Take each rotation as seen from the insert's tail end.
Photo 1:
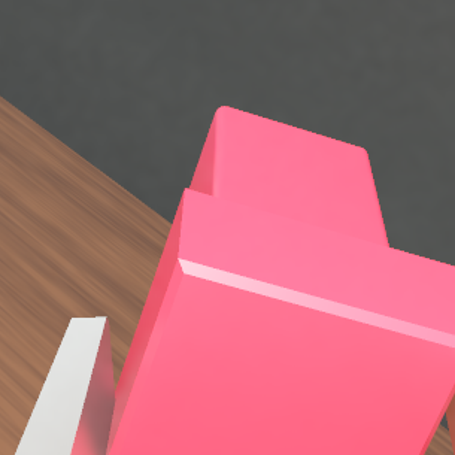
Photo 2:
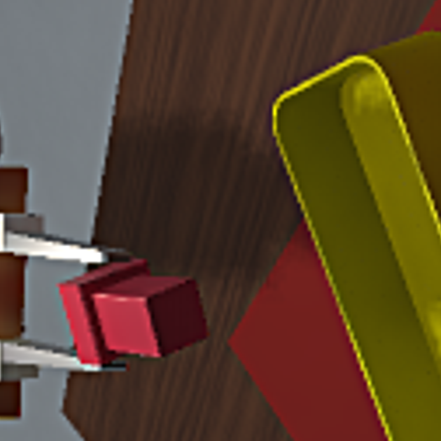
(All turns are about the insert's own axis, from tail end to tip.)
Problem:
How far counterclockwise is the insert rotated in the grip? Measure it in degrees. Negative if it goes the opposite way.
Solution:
-19

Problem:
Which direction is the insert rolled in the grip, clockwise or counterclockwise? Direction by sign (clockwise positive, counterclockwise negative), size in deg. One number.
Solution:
19

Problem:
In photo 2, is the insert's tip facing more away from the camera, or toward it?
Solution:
toward
